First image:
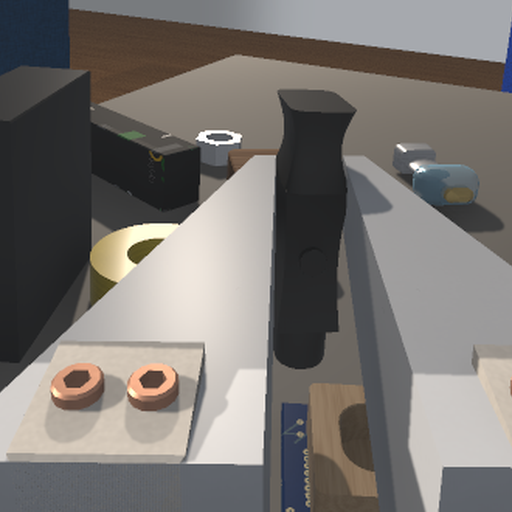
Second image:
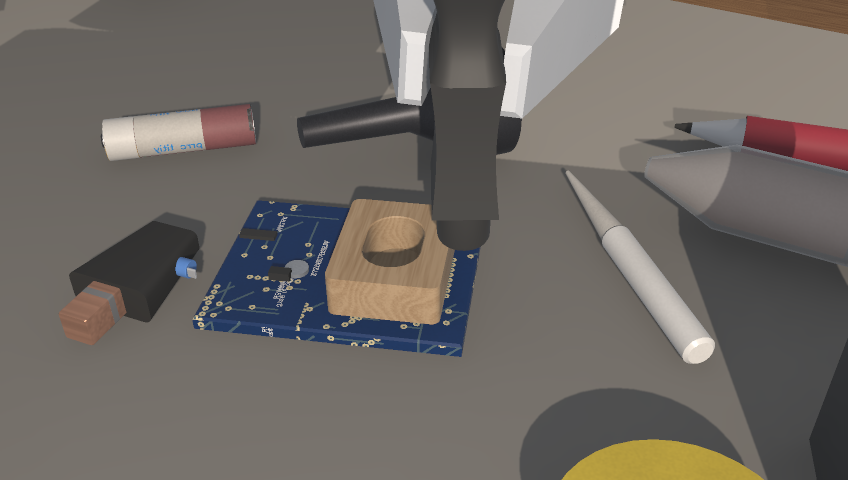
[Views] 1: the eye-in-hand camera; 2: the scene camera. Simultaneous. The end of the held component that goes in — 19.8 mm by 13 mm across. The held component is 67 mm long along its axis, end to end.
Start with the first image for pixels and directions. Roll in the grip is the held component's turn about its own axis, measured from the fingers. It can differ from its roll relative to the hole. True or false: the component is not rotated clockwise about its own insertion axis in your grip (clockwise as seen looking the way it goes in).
True
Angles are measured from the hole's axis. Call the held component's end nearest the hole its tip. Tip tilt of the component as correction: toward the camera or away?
As correction, the tip should be tilted 3° away from the camera.
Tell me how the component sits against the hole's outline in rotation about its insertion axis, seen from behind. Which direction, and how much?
Counterclockwise, 9 degrees
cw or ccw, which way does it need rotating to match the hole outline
cw
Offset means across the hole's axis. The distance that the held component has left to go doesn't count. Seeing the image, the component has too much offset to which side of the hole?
The left
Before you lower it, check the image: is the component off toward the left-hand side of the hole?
Yes
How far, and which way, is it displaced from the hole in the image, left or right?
21.4 mm left
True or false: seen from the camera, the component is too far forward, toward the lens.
False
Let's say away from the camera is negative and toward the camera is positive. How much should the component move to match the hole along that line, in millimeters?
+8.9 mm
